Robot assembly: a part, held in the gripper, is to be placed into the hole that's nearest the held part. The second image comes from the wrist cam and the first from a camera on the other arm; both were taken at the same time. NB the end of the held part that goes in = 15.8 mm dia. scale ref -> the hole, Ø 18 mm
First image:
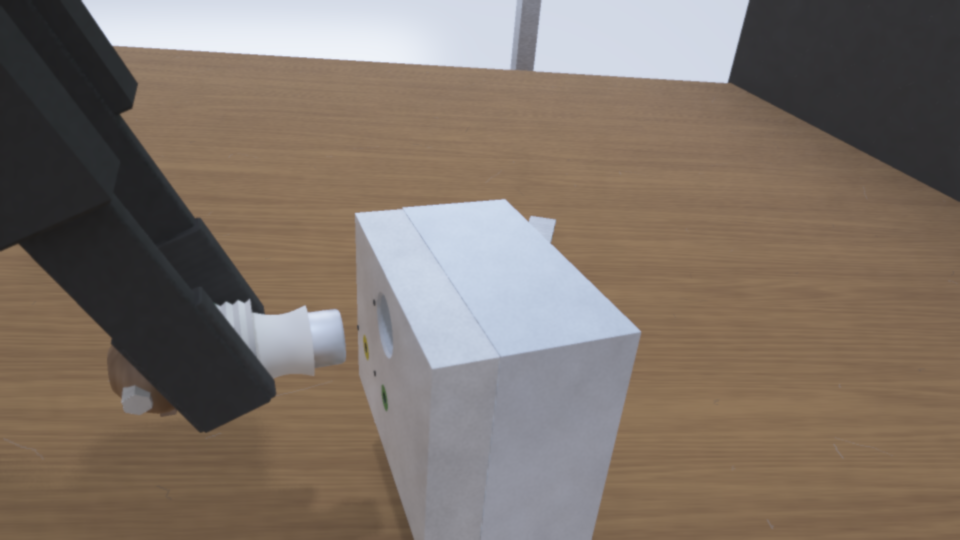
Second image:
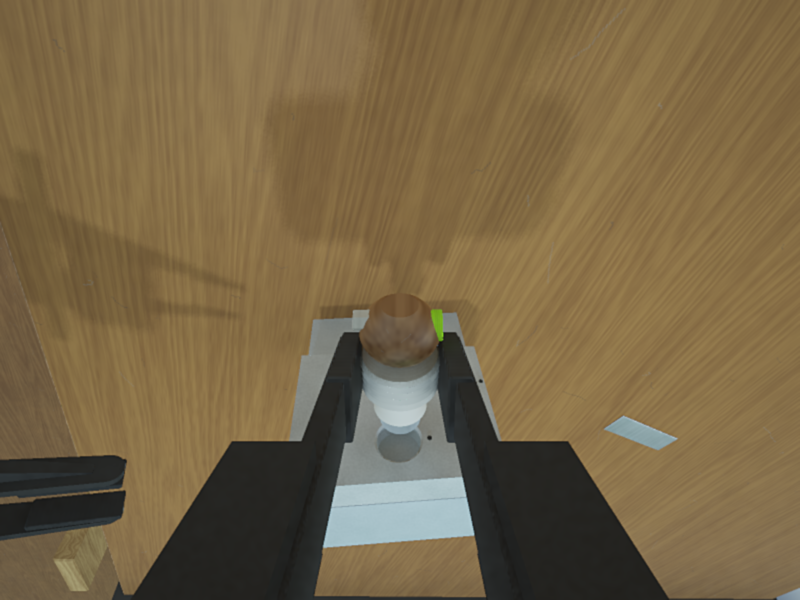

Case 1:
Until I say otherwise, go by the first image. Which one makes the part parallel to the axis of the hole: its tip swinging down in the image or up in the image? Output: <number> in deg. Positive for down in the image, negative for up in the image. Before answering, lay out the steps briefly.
Tip at x=340, y=335
50 mm back along its center line: x=146, y=364
If it were straight, that would be at x=146, y=364
The difference has a component of 0.0 px down in the image
At about 3.87 px/mm, that's 0.0 / 3.87 = 0.0 mm
Its back end leans asin(0.0 / 50) = 0° that way
Answer: 0
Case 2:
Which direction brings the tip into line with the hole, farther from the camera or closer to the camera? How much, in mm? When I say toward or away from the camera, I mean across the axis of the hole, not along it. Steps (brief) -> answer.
The first image: tip at x=340, y=335, hole at x=384, y=324
The second image: tip at x=400, y=417, hole at x=398, y=440
Let g be the gap along the axis, d the offset away from the first image's camera, and s the offset downward in the first image
s ≈ 1.3 mm
In the first image it looks 12.7 mm out along the axis: 0.98 g + 0.19 d = 12.7
In the second image it looks 0.6 mm across the axis (right is positive): 0.78 d - 0.63 s = 0.6
Solving: g = 12.6 mm, d = 1.8 mm
Answer: 1.8 mm closer
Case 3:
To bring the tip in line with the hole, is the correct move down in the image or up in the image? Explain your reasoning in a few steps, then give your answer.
Tip at x=340, y=335, hole at x=384, y=324
Gap along the axis ≈ 12.6 mm
Pushed straight in, it lands at x=383, y=329
Its miss has a component of 4.5 px down in the image
Scale that way ≈ 3.42 px/mm
Offset = 4.5 / 3.42 = 1.3 mm
Answer: Up
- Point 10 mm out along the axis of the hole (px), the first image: x=350, y=329
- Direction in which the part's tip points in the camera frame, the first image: [0.93, -0.11, 0.35]
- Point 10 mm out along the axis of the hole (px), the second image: x=398, y=425
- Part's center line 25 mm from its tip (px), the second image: x=400, y=375
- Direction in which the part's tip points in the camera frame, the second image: [0.00, 0.77, 0.64]
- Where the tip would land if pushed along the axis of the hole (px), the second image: x=400, y=435
